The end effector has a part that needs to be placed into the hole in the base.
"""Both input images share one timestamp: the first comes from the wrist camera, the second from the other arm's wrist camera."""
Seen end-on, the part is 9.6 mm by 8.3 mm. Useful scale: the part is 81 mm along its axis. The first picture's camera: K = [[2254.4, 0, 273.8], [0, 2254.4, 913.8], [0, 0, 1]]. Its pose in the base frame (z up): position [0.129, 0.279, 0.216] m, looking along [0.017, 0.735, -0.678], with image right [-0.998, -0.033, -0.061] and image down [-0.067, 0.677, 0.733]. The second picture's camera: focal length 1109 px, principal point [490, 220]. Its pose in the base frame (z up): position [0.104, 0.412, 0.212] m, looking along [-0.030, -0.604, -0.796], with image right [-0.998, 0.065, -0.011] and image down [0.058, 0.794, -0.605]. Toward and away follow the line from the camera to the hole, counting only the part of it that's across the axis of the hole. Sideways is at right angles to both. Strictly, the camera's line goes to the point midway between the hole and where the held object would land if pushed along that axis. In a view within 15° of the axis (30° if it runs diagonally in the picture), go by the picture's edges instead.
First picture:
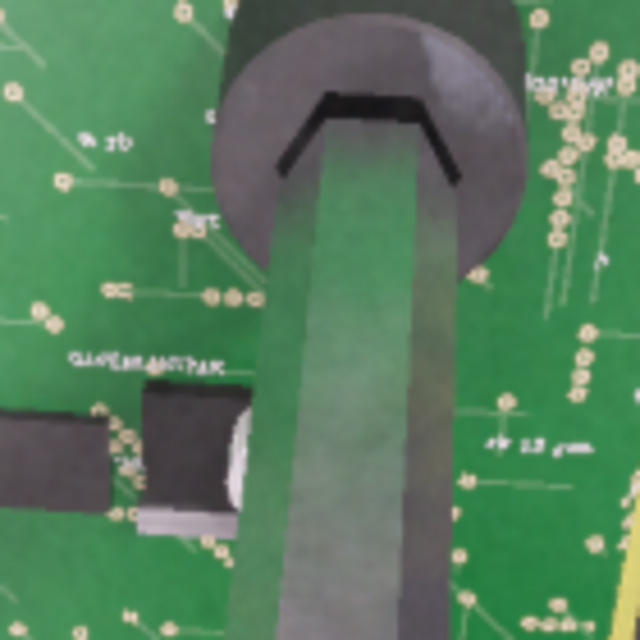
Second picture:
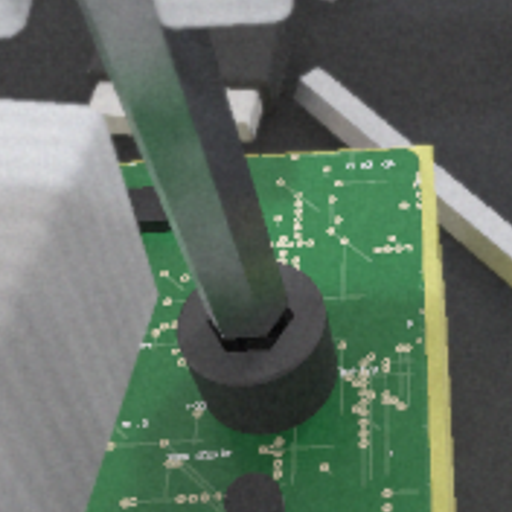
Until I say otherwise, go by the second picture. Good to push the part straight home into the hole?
Yes. It's lined up and straight, so slide it straight in.
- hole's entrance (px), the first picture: [368, 171]
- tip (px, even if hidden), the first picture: [368, 187]
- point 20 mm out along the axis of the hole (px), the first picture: [354, 383]
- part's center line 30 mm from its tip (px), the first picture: [343, 540]
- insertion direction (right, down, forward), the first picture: [0.06, -0.73, 0.68]
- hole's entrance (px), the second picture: [250, 318]
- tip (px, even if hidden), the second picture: [248, 308]
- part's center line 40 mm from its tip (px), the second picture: [160, 61]
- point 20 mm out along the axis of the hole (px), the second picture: [214, 213]
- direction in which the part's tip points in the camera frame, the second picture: [0.01, 0.60, 0.80]
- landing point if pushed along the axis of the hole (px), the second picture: [251, 317]
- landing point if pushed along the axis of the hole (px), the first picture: [369, 169]
